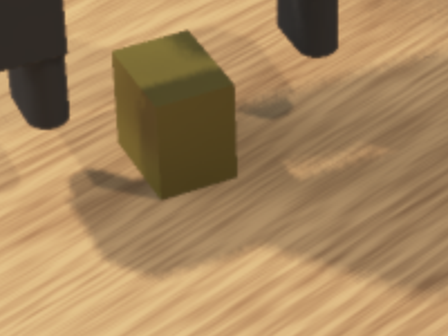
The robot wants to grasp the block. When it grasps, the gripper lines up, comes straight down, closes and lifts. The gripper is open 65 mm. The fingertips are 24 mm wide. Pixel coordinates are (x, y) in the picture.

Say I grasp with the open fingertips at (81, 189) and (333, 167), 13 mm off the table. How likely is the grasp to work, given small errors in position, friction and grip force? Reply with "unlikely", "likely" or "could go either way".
unlikely
